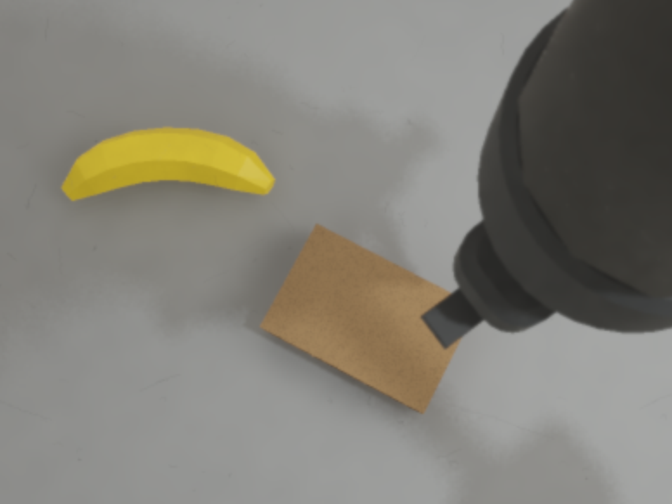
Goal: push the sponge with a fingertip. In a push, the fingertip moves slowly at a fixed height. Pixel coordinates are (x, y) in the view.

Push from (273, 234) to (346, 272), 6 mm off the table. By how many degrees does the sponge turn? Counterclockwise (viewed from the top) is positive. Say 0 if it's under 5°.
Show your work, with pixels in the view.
In the view, it goes mostly right.
The center of mass is at (368, 319).
The push's line passes above the center of mass.
Pushing right, above the center of mass, turns it clockwise.
Answer: -15
